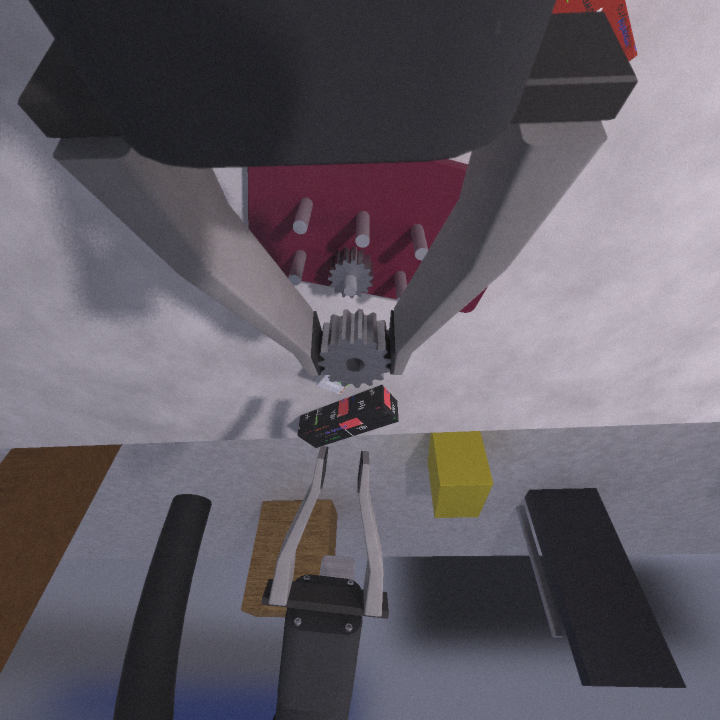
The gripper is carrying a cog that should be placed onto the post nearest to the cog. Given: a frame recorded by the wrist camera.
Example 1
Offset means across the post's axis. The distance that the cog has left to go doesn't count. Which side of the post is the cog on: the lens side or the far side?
the far side
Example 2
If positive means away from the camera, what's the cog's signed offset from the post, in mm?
+5.7 mm
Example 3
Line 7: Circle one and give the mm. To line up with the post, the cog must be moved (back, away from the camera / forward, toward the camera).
Forward, toward the camera, 5.7 mm
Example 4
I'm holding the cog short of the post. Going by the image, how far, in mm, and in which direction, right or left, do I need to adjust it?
2.3 mm, right
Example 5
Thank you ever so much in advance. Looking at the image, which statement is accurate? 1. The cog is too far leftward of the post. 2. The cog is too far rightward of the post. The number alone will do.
1
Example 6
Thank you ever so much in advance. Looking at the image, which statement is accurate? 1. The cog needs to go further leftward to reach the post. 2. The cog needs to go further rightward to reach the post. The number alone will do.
2
